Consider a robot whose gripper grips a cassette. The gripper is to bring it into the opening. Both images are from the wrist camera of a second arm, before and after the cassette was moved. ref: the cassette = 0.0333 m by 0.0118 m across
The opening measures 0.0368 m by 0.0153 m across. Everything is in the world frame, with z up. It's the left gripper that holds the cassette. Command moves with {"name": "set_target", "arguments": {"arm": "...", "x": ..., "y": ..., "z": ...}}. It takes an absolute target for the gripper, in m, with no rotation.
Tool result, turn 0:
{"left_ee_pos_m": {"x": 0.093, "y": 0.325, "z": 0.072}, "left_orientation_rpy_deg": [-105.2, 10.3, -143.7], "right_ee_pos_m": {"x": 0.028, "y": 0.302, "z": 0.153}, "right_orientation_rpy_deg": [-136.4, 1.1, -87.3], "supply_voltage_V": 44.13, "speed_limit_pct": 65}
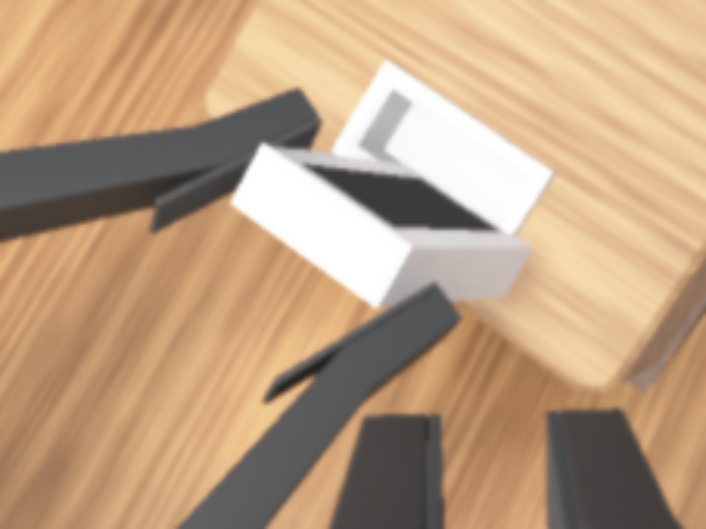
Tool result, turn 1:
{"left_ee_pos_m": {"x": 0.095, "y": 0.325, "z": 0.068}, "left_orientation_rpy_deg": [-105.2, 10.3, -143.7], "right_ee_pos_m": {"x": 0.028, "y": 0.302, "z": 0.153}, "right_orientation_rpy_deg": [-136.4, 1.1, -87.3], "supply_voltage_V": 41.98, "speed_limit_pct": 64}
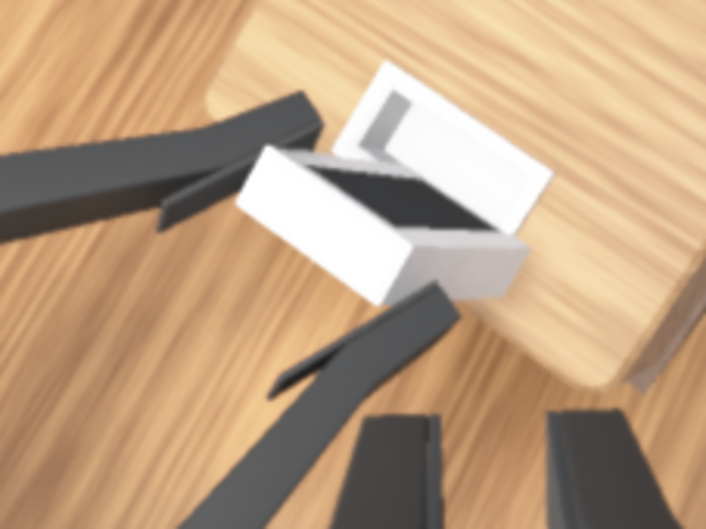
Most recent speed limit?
64%
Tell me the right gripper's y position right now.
0.302 m
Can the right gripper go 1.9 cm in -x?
{"name": "set_target", "arguments": {"arm": "right", "x": 0.009, "y": 0.302, "z": 0.153}}
